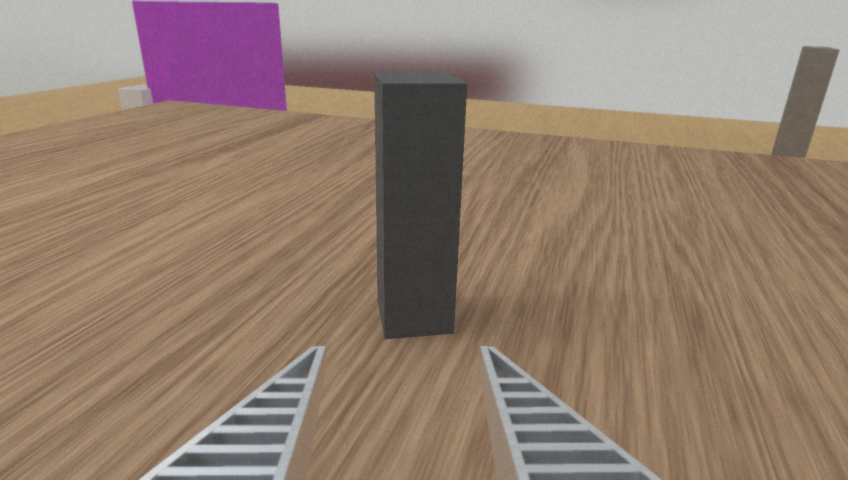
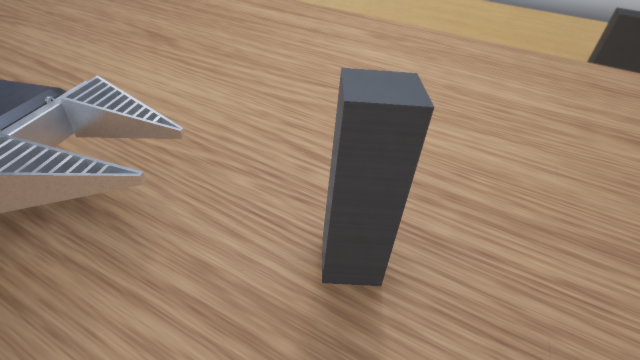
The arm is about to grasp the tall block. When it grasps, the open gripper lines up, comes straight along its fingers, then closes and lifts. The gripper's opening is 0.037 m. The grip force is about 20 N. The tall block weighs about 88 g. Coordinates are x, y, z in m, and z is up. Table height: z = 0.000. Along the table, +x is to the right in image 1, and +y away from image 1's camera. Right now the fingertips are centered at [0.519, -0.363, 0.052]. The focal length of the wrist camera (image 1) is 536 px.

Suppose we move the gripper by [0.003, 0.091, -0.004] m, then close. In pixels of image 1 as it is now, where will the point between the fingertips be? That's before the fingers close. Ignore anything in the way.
[419, 227]

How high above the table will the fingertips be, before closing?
0.048 m

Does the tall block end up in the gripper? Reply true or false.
true
